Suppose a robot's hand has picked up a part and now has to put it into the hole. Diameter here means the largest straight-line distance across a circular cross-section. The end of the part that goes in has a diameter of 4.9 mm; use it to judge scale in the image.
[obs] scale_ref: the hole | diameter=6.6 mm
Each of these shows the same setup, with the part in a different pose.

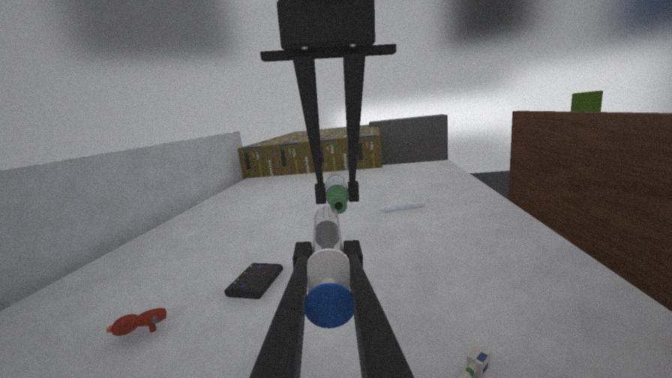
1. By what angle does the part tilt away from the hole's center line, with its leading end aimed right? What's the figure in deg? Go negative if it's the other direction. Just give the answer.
0

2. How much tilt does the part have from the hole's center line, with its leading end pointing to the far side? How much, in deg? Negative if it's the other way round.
0

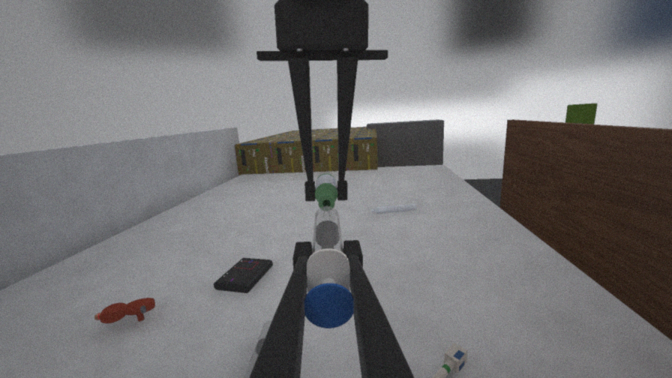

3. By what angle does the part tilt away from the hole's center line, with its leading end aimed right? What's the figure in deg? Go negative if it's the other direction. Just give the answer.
0

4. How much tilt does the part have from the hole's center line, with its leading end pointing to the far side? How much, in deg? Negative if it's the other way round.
0
